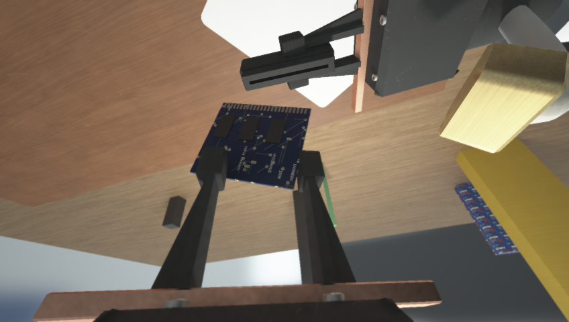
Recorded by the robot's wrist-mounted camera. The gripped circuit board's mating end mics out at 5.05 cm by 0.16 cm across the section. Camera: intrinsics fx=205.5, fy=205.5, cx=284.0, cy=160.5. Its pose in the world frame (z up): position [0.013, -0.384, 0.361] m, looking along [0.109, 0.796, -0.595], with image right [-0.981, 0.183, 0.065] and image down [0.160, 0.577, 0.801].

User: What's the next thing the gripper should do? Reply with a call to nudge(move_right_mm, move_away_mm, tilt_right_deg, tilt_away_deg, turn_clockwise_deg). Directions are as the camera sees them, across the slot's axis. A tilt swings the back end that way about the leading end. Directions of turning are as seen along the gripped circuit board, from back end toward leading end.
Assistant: nudge(14.9, -2.4, 17, -14, -3)

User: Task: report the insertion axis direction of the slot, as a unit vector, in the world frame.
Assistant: [0.02, 0.09, -1.00]

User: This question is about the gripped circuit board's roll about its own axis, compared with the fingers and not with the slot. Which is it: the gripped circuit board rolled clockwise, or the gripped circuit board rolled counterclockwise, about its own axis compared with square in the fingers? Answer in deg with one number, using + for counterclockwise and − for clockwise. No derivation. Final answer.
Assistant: 15

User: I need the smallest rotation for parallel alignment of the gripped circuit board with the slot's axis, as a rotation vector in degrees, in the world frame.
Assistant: [11, -19, -2]

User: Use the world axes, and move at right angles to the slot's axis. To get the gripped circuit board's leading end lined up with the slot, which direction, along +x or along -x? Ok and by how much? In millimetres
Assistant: 15 mm -x

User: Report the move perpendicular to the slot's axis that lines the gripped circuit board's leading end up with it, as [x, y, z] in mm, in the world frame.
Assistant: [-15.1, -0.2, -0.3]
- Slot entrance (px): (288, 74)
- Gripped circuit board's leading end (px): (265, 106)
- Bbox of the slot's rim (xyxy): [249, 64, 328, 84]
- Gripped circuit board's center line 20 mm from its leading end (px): (254, 135)
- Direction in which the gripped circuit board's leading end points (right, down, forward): [0.23, -0.86, 0.45]
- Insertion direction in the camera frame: [-0.06, -0.74, 0.67]
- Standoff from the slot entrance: 30 mm
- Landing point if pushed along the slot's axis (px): (265, 80)
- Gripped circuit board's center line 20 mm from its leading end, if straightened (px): (265, 129)
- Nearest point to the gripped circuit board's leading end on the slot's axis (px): (292, 100)
